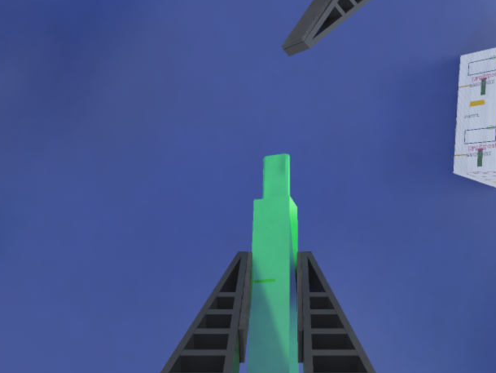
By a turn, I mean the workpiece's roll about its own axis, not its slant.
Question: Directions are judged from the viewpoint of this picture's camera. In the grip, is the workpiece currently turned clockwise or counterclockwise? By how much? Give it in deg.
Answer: 16° counterclockwise
